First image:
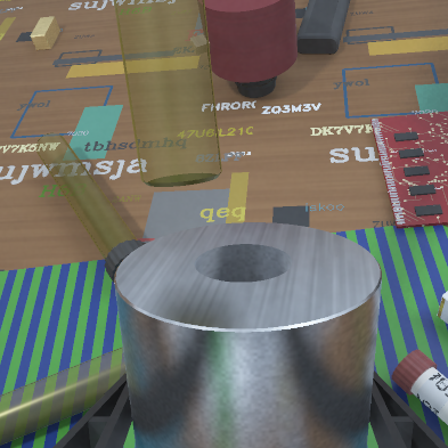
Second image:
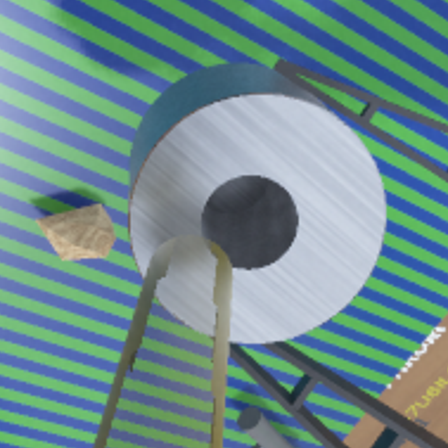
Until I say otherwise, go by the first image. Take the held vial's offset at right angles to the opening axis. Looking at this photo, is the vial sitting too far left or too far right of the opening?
It's sitting too far left.

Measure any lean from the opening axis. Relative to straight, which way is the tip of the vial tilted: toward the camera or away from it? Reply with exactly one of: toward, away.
toward

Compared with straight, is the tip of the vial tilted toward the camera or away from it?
The tip is tilted 4.8° toward the camera.

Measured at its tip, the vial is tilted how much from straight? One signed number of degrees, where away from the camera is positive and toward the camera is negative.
-4.8°

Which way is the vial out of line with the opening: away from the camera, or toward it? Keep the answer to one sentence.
It is out of line away from the camera.

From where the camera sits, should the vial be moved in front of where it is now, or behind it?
in front

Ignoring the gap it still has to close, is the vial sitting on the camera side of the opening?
No

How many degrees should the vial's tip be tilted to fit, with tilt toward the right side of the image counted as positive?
-3.6°

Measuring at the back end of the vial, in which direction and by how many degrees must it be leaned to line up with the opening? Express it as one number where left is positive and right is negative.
-3.6°
